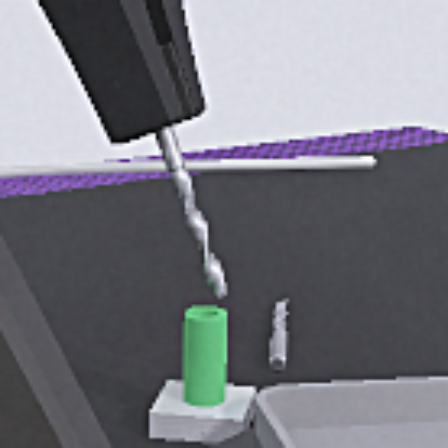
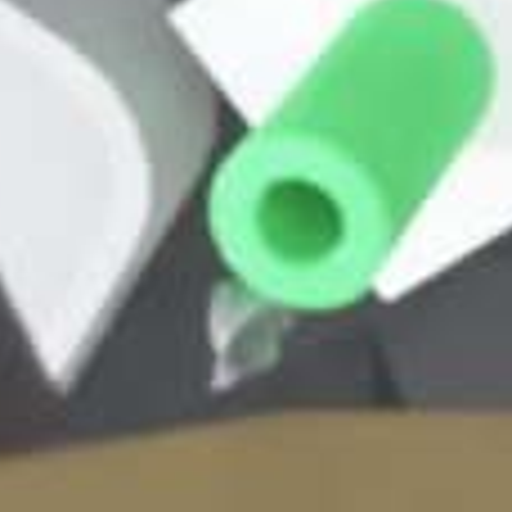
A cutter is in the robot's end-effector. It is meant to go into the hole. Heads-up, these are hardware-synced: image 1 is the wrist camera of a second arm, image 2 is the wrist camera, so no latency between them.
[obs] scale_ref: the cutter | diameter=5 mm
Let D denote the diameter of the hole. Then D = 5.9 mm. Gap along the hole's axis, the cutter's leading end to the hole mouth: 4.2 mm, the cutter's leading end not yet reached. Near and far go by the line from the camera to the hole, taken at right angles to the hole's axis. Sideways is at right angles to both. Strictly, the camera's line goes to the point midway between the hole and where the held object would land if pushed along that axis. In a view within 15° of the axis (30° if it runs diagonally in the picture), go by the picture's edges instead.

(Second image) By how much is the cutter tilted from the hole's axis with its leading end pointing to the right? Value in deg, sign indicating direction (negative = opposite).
-11.8
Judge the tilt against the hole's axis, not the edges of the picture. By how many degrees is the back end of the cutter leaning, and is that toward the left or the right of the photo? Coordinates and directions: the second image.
11.8°, toward the right.
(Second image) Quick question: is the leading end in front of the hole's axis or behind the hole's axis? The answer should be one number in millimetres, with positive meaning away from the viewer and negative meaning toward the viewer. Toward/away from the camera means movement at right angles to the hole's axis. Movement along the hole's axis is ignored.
4.0
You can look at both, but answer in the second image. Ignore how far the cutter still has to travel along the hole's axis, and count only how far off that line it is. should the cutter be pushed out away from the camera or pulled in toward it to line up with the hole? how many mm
pulled in toward the camera, 4.0 mm
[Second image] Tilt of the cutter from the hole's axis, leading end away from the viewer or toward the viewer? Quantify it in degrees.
19.7° away
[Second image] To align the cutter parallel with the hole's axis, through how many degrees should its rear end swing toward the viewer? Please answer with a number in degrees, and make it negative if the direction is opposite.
-19.7
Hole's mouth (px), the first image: (206, 312)
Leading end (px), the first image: (221, 295)
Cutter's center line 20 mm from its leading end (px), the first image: (195, 222)
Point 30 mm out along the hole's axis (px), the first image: (208, 198)
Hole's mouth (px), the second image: (298, 224)
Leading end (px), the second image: (252, 306)
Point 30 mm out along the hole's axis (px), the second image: (118, 465)
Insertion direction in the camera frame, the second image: [0.35, -0.47, 0.81]
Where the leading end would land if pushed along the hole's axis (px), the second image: (274, 276)
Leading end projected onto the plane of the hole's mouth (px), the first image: (220, 311)
